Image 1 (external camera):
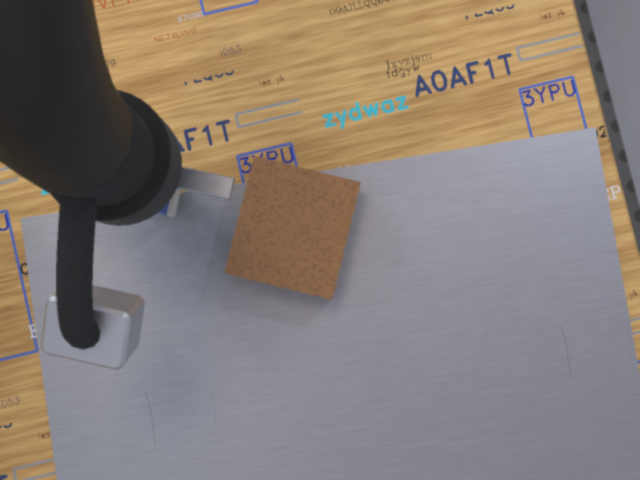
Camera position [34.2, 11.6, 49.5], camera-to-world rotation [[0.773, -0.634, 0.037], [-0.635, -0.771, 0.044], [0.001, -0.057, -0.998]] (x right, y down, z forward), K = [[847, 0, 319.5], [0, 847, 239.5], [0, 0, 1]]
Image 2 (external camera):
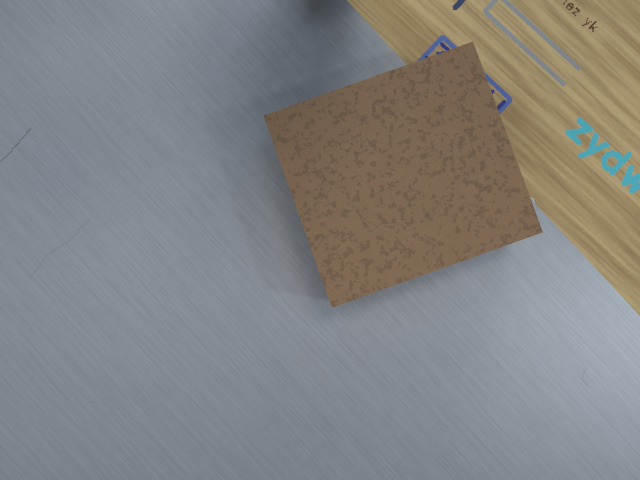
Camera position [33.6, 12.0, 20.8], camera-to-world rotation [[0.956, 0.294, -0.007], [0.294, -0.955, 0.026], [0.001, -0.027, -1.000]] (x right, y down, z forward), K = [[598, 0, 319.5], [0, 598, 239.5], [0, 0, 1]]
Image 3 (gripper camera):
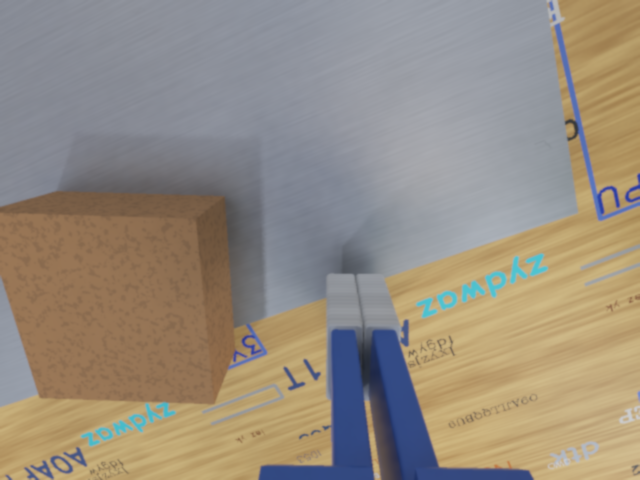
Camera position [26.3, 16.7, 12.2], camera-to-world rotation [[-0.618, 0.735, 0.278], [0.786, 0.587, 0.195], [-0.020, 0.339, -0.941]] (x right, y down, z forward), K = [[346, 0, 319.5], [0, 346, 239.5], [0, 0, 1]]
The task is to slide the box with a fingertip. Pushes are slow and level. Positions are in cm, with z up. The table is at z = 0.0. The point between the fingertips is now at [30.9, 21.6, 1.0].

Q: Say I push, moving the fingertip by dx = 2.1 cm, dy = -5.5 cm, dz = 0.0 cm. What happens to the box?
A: It slides, and turns counterclockwise by about 5° (seen from above).
